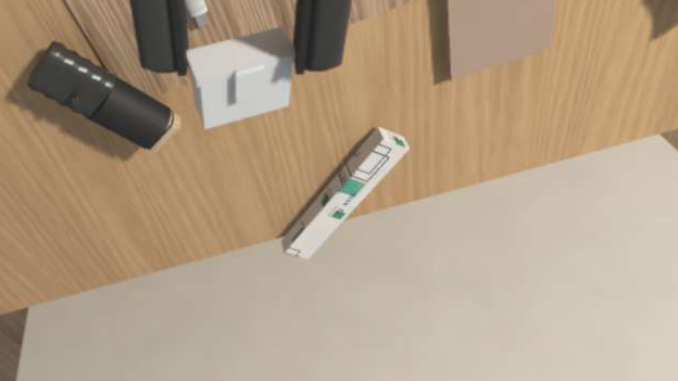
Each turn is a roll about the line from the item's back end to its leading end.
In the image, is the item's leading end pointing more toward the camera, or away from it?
Away
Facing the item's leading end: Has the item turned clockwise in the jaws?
Yes
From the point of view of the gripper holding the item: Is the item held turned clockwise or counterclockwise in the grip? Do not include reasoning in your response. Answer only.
Counterclockwise
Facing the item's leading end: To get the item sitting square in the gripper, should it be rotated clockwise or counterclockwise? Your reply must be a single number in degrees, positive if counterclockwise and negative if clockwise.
19
